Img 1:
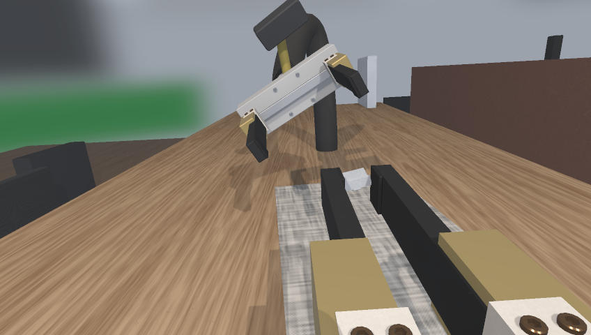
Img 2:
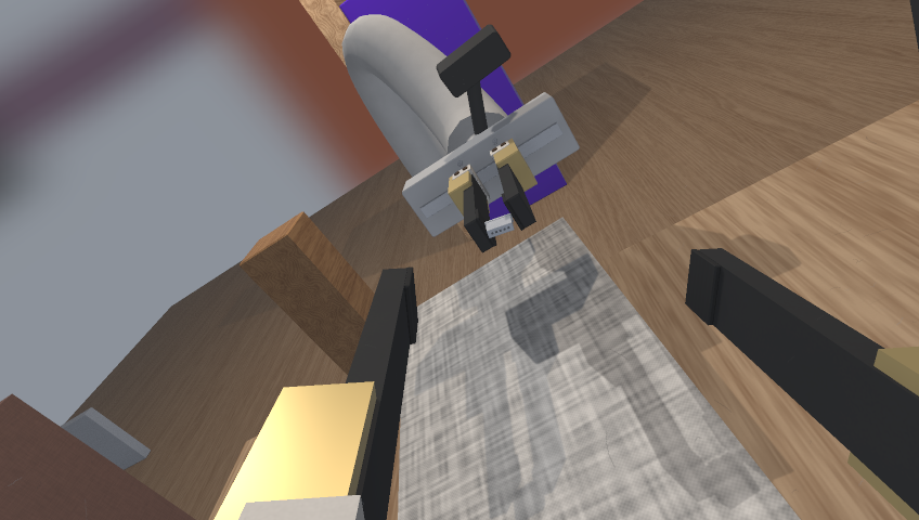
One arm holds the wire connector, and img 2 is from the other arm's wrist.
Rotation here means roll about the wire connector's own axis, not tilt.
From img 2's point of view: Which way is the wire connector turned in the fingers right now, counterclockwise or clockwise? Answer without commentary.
clockwise
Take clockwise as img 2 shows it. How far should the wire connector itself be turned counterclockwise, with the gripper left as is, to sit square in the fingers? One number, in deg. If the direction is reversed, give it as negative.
+12
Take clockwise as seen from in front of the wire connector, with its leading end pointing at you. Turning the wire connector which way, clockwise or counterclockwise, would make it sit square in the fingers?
counterclockwise
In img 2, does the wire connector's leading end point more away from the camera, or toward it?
toward
